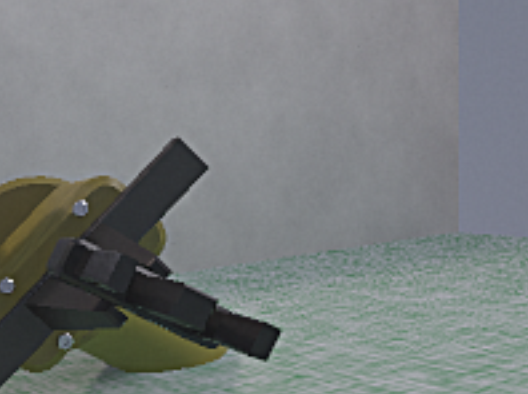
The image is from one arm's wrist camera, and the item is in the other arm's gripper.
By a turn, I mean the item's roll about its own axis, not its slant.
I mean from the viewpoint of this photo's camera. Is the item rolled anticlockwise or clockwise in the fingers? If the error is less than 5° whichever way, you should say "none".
anticlockwise
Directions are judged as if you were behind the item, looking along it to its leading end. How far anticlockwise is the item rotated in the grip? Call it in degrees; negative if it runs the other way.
-18
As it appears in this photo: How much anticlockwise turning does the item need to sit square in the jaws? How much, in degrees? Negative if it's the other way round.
-18
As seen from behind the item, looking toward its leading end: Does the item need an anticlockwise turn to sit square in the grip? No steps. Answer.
yes
